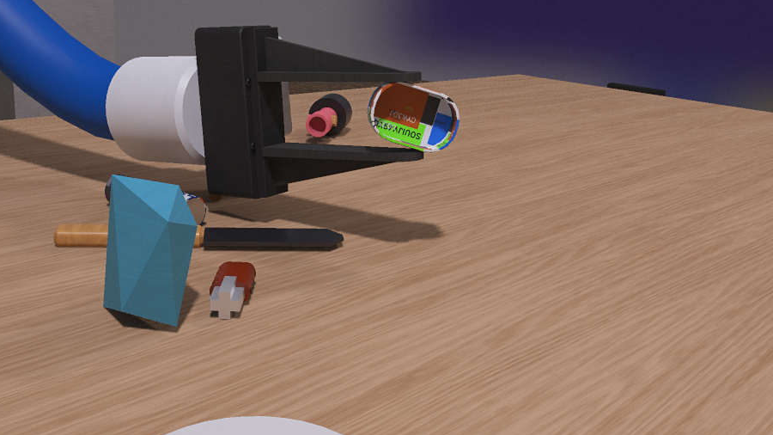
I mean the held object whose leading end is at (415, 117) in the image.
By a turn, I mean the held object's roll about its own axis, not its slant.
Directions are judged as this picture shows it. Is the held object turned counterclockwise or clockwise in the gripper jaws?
Clockwise
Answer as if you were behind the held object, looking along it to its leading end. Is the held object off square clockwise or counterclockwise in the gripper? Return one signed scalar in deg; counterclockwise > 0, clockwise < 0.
19.8
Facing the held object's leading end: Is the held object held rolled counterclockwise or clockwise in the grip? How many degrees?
19.8 degrees clockwise
